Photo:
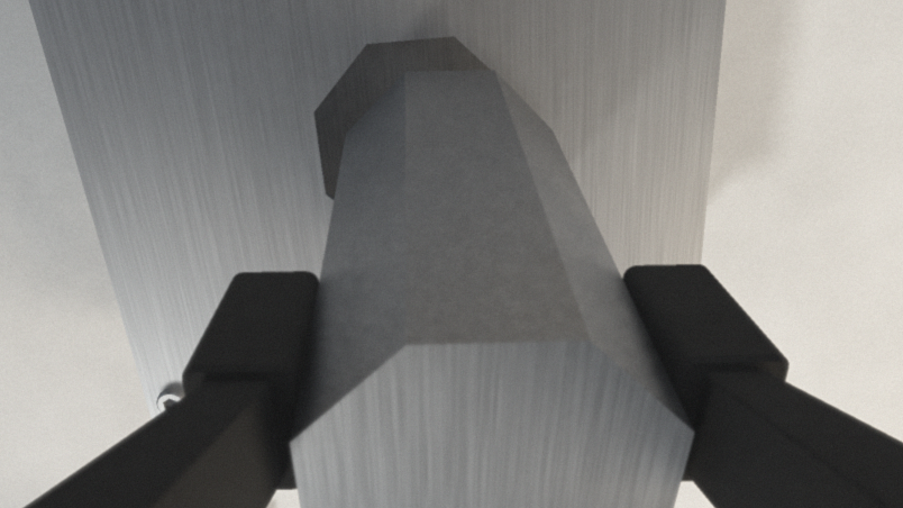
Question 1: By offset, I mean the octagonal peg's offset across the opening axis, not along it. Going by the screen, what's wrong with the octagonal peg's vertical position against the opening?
It's low
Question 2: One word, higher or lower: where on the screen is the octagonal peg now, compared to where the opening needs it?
lower
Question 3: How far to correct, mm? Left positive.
5.1 mm
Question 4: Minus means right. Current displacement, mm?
-5.1 mm
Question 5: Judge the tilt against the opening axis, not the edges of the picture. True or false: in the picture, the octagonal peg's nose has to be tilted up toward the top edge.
False
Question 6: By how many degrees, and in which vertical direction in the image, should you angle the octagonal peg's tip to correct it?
8.4° down
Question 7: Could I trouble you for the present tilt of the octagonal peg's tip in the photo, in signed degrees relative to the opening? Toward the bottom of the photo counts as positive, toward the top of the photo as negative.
-8.4°
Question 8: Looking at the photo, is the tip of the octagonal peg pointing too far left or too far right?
It's pointing too far right.
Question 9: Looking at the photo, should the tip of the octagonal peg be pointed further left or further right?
It should be pointed further left.
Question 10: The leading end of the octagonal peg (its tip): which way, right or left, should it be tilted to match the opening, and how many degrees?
Left, 1.9°
